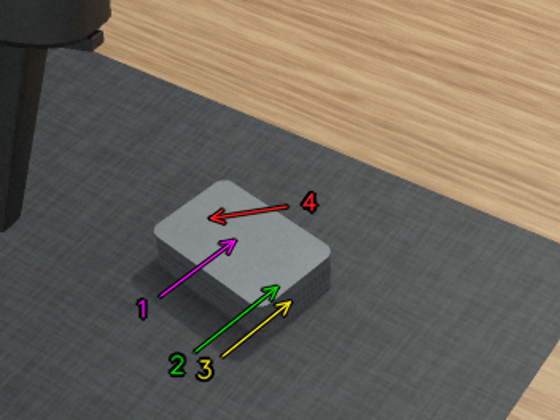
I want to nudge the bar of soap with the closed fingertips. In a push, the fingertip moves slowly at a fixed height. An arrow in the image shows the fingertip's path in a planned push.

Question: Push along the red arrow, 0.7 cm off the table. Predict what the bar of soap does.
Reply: It slides, and turns counterclockwise by about 25° (seen from above).
